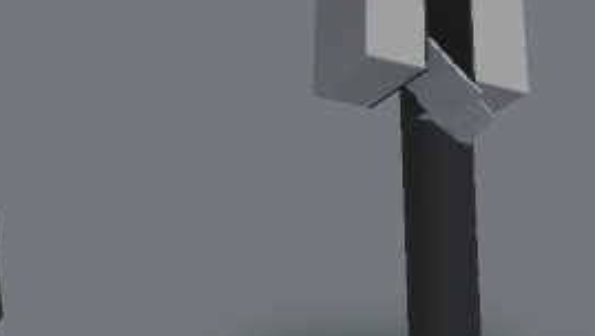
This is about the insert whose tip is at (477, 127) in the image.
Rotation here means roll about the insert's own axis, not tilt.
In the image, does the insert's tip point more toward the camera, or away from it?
Toward

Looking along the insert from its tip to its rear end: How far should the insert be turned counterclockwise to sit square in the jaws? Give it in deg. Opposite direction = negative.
23.4

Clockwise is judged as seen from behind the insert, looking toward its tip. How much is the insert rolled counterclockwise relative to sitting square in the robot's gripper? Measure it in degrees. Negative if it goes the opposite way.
23.4
